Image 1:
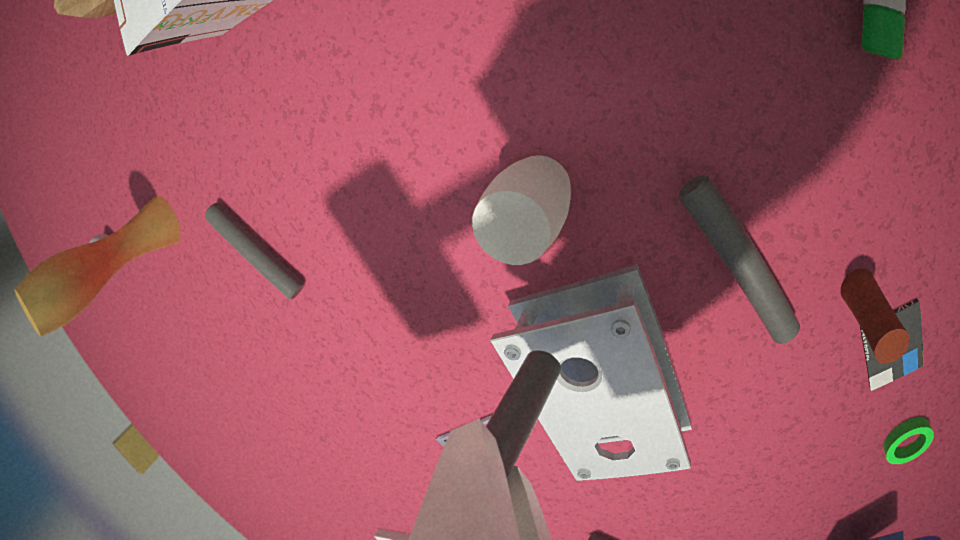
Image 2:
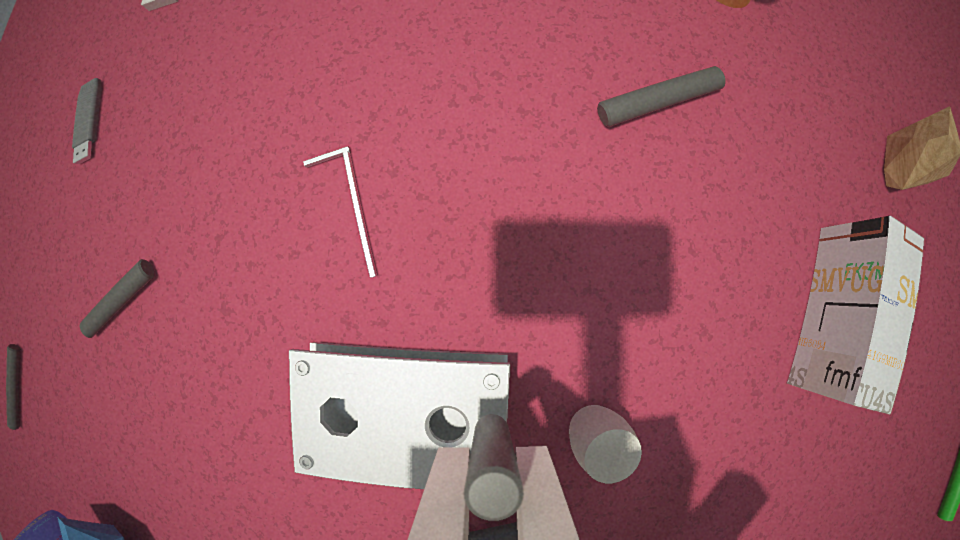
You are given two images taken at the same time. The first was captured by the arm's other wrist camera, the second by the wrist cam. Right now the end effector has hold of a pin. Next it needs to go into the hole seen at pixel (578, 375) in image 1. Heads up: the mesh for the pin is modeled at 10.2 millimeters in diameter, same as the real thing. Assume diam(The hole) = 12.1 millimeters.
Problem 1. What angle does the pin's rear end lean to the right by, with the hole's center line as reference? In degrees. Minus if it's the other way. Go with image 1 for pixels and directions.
-6.3
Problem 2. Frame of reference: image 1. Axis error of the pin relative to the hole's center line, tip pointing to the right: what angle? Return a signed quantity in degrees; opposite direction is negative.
6.3
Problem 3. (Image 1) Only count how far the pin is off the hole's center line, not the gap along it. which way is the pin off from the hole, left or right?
left
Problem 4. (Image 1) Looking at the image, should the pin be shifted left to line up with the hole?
No
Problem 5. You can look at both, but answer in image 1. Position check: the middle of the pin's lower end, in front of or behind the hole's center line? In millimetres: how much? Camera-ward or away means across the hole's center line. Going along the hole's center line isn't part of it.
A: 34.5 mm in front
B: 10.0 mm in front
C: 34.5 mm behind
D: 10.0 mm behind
B
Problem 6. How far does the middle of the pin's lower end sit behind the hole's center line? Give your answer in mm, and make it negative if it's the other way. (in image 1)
-10.0
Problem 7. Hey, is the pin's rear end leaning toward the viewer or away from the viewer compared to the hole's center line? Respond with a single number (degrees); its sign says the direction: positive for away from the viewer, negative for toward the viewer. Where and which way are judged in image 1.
4.5
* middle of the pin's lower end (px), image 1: [544, 362]
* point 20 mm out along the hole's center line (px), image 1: [564, 425]
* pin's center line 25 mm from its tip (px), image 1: [506, 432]
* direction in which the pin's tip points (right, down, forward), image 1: [0.45, -0.53, 0.72]
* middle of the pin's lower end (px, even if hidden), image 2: [491, 430]
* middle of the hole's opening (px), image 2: [447, 426]
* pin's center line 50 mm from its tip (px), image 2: [493, 481]
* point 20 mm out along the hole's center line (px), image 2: [440, 449]
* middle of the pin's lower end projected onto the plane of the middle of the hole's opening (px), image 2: [491, 421]
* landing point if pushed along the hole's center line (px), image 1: [551, 341]
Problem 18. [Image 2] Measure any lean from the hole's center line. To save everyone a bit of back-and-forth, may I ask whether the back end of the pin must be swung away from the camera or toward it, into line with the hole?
Away
